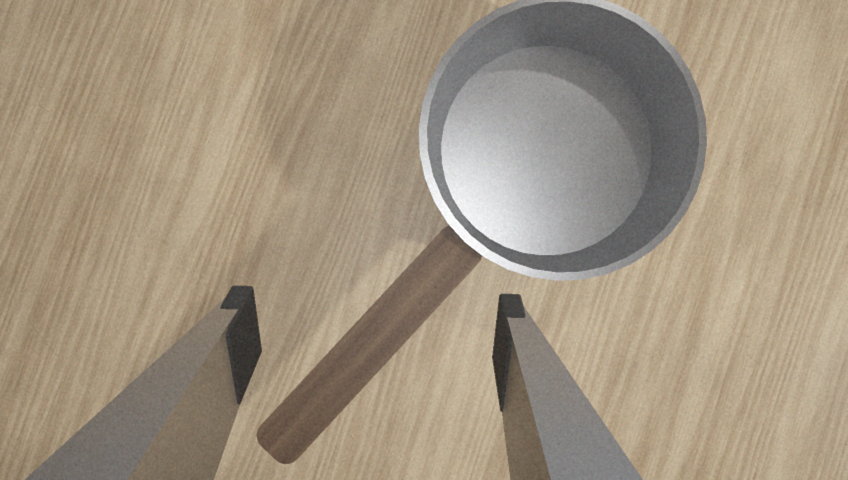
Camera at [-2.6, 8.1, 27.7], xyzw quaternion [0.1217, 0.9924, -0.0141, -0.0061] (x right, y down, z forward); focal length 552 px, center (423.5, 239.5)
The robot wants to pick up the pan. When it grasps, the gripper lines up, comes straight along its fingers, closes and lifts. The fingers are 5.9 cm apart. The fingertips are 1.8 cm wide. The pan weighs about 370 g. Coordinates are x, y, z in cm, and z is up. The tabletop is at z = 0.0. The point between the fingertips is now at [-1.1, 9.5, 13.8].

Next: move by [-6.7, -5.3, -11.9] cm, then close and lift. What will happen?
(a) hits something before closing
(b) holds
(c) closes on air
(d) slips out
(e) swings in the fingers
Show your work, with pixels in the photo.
Open fingertips: [445, 144] and [571, 148]
Their height above the table: 1.9 cm
Way in: a finger hits the pan at [437, 182].
Answer: a

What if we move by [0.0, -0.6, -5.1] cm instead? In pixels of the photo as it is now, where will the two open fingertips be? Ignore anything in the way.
[297, 285] and [470, 290]

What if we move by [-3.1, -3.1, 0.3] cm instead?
[348, 165] and [587, 173]
